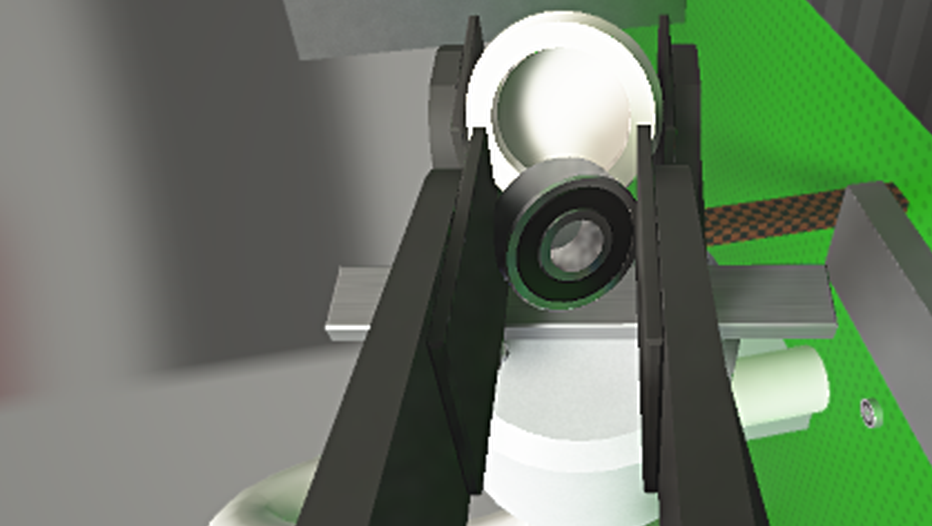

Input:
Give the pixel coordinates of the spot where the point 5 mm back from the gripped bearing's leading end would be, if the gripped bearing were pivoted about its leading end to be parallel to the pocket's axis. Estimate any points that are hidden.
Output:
(553, 235)

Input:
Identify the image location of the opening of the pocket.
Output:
(561, 119)

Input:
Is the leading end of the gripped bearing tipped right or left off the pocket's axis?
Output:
left

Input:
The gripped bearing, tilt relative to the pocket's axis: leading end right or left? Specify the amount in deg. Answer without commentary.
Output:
left, 27°

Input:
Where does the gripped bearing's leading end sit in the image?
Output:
(556, 224)

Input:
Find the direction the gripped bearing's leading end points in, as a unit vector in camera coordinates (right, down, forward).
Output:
[-0.46, -0.43, 0.78]

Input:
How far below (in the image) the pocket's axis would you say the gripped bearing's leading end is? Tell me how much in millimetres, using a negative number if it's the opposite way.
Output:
+11.3

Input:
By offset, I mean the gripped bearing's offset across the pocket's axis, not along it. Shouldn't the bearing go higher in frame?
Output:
Yes

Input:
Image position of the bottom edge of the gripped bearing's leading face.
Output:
(551, 287)

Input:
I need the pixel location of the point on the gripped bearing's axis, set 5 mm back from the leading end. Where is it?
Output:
(574, 243)

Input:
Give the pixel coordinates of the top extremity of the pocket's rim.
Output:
(559, 47)

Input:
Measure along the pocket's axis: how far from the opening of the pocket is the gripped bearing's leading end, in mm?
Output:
Unclear when looking along the axis: roughly 6 to 17 mm. A side view would help.

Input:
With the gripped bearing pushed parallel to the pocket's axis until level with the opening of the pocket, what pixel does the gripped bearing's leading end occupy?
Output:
(562, 206)

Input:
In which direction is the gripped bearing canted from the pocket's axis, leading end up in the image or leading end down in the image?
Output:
up

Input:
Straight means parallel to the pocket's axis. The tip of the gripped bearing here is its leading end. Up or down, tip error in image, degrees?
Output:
Up 14°

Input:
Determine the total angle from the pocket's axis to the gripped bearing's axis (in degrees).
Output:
31°
